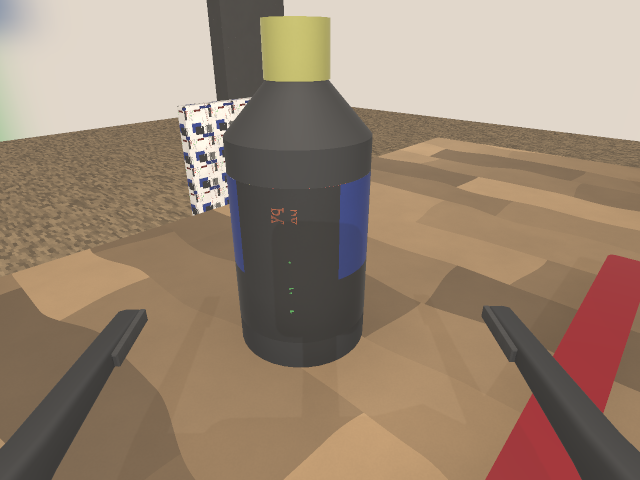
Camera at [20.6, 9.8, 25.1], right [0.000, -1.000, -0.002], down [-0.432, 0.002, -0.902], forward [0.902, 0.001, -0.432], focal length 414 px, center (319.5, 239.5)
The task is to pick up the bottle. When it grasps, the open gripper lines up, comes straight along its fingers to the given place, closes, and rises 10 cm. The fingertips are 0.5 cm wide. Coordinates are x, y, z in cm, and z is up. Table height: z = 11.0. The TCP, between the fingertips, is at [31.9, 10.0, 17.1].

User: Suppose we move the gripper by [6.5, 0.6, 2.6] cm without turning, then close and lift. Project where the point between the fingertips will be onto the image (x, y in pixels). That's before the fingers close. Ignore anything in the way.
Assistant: [302, 176]

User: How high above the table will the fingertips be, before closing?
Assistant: 8.8 cm

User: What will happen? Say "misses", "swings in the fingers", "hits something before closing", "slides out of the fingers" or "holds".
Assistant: holds
